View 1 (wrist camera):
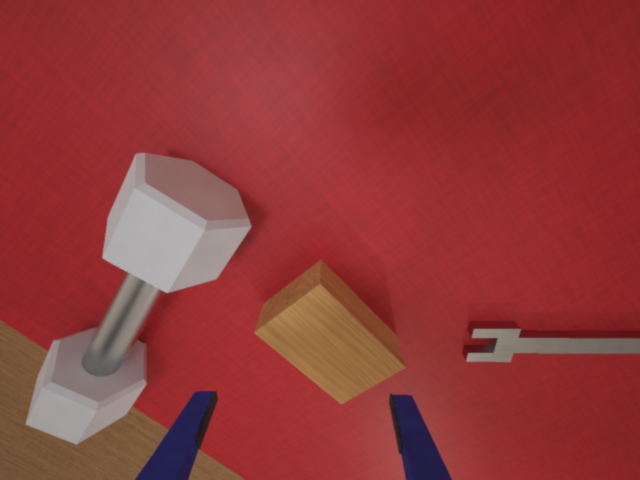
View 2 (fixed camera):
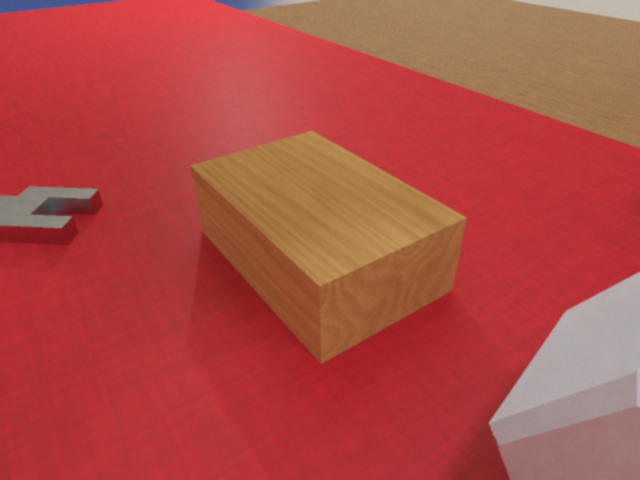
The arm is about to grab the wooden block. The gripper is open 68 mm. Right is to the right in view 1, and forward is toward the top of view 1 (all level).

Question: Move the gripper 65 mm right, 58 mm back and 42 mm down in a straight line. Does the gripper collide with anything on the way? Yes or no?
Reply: No
